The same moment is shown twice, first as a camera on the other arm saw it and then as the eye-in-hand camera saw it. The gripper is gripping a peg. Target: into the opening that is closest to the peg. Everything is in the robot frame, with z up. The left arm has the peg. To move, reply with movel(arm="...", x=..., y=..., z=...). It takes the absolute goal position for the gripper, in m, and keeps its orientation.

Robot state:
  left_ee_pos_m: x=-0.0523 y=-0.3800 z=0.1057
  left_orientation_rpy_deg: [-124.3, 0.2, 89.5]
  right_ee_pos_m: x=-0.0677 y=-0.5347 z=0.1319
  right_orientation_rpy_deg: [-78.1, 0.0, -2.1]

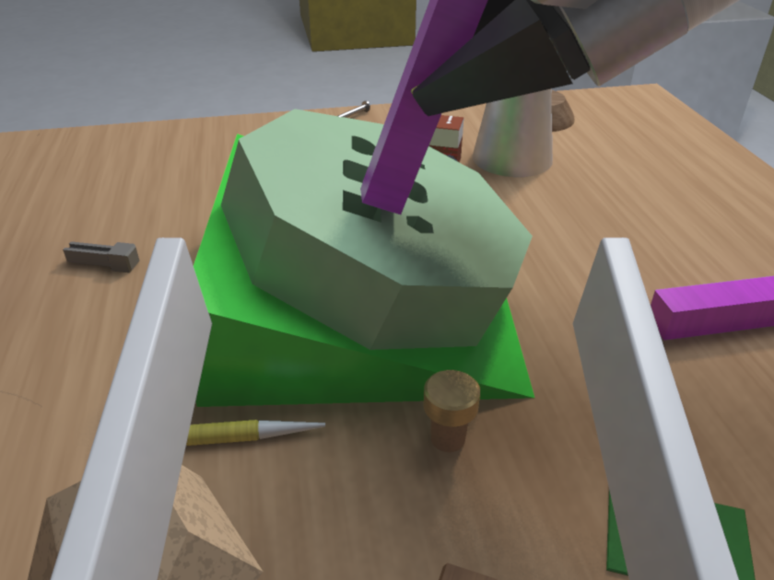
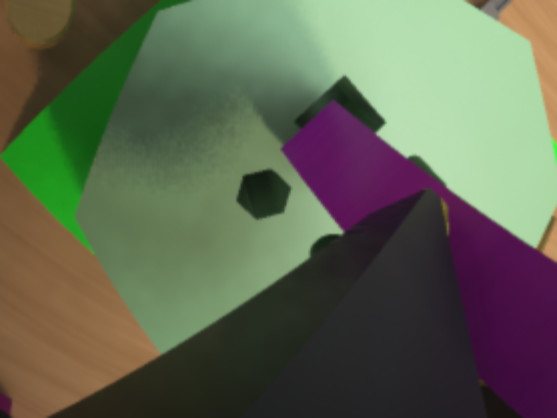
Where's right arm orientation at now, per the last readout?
[-78.1, 0.0, -2.1]

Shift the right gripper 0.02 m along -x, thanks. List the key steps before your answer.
Now at x=-0.0677 y=-0.5347 z=0.1319
Move by x=-0.0200 y=0.0000 z=0.0000
x: -0.0677 - 0.0200 = -0.0877
y: -0.5347 + 0.0000 = -0.5347
z: 0.1319 + 0.0000 = 0.1319
Answer: movel(arm="right", x=-0.0877, y=-0.5347, z=0.1319)
